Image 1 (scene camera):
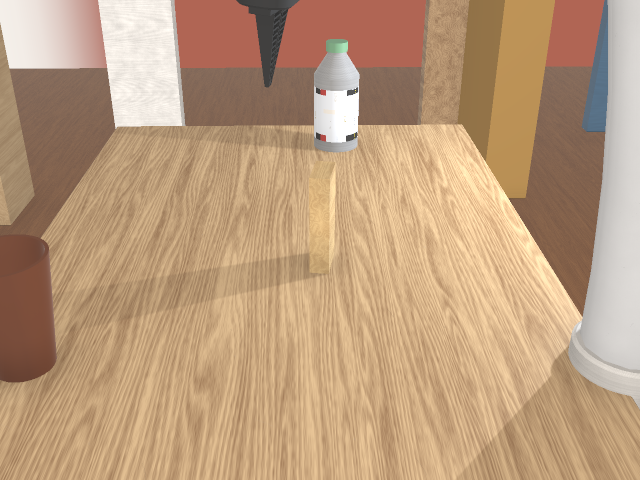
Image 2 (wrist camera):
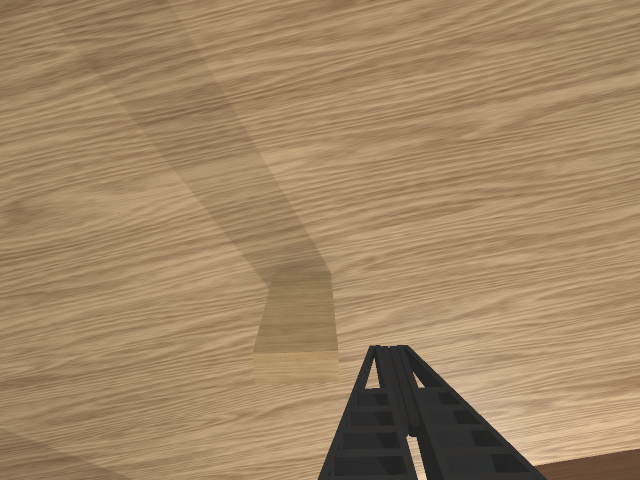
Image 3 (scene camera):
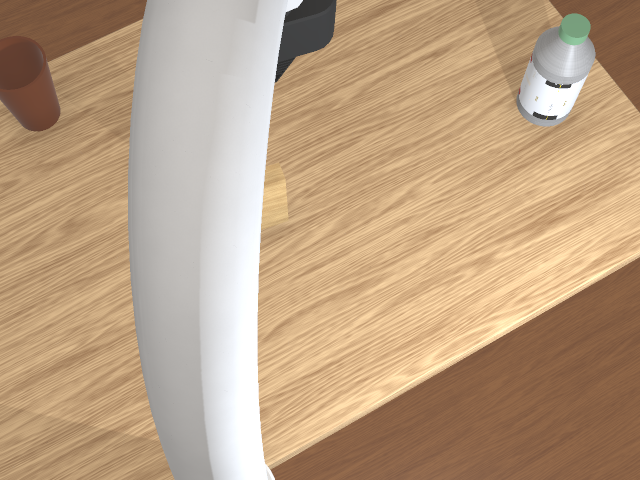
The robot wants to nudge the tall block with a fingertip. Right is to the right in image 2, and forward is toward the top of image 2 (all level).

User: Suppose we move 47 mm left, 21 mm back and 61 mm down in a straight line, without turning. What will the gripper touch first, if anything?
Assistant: Nothing
